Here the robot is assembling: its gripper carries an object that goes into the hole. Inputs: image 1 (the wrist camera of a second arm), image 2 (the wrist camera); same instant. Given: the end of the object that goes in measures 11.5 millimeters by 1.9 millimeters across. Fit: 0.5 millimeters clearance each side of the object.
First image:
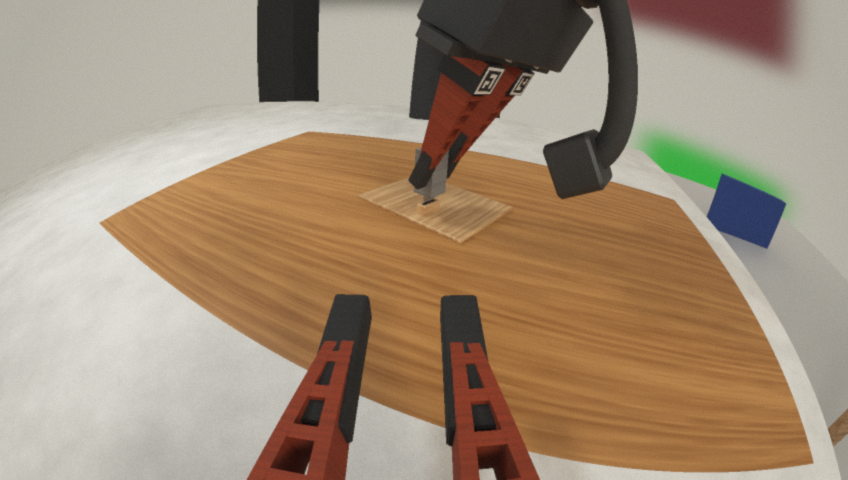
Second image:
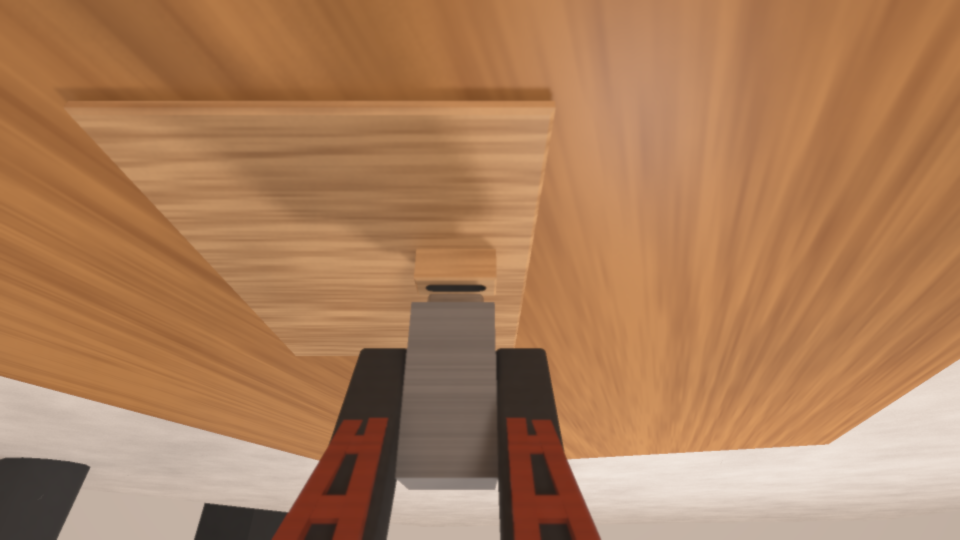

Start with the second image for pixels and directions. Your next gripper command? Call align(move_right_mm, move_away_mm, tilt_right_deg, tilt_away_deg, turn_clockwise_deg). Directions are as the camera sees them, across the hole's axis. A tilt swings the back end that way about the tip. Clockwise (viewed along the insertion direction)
align(0.0, 0.0, 0, 0, 0)
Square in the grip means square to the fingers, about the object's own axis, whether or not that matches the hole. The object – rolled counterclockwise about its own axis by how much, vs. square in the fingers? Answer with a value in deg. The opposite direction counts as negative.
0
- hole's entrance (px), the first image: [428, 202]
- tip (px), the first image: [429, 199]
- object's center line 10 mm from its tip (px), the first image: [429, 185]
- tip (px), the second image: [455, 296]
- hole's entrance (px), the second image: [456, 288]
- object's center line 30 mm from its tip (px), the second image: [450, 452]
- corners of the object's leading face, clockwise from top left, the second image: [429, 293], [481, 293], [481, 298], [430, 298]
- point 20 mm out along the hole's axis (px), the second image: [452, 383]
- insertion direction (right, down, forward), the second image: [0.00, -0.85, 0.53]
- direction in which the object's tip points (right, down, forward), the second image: [0.00, -0.85, 0.53]
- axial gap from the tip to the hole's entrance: 2 mm
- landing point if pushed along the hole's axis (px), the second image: [456, 288]
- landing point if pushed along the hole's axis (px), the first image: [428, 202]
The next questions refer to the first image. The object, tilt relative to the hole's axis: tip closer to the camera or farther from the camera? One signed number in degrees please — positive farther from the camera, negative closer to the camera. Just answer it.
0
